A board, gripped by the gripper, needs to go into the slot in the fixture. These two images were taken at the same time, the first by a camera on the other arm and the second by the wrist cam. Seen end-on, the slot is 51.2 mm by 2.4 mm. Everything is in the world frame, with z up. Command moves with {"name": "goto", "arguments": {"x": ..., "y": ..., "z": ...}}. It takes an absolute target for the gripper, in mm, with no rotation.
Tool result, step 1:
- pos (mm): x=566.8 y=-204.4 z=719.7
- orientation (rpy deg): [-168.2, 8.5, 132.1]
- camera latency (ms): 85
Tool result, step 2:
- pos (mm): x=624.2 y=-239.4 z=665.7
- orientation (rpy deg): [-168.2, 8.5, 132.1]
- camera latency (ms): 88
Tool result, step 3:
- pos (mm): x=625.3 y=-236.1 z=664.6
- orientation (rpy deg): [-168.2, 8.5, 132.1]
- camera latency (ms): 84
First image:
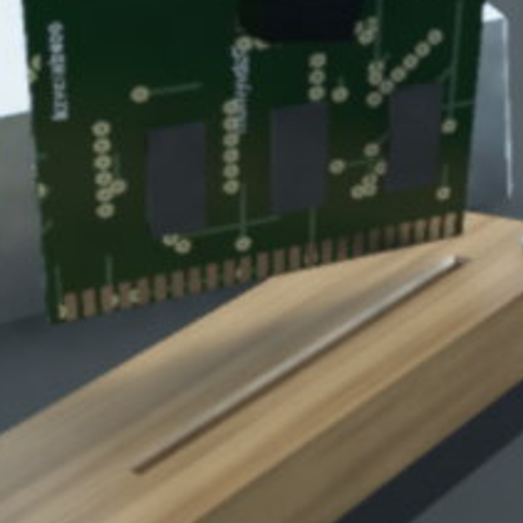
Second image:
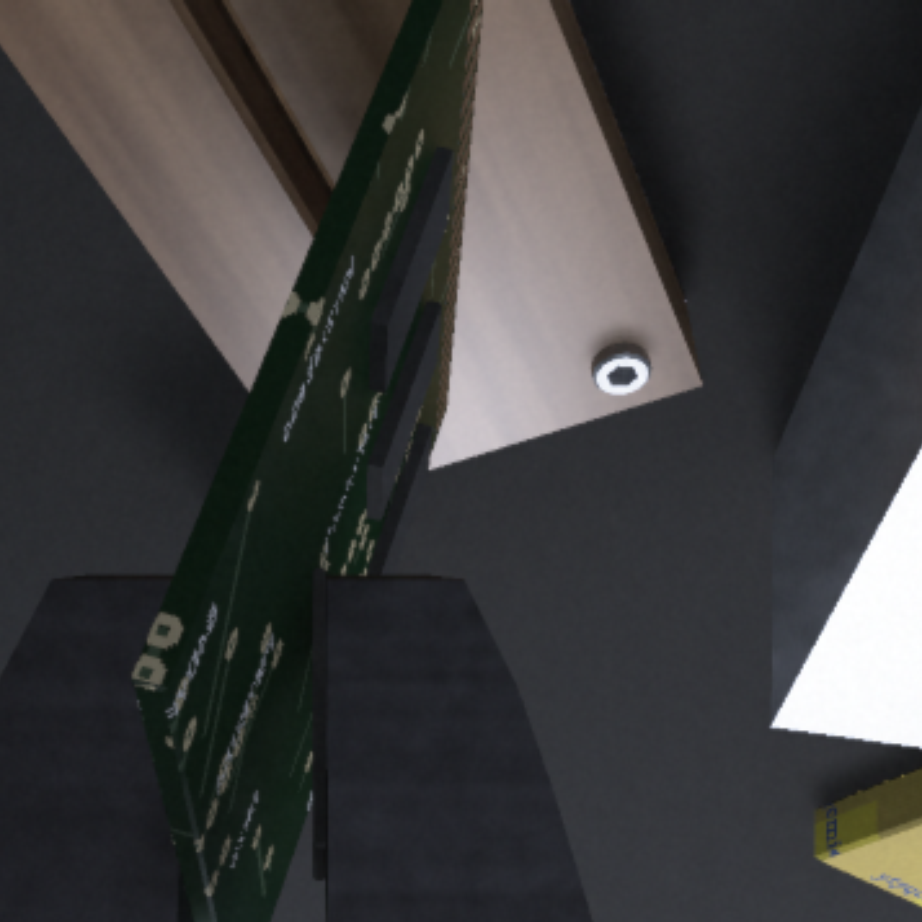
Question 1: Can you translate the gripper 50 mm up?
{"name": "goto", "arguments": {"x": 625.3, "y": -236.1, "z": 714.6}}
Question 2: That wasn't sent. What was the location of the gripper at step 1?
x=566.8 y=-204.4 z=719.7
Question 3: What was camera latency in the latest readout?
84 ms
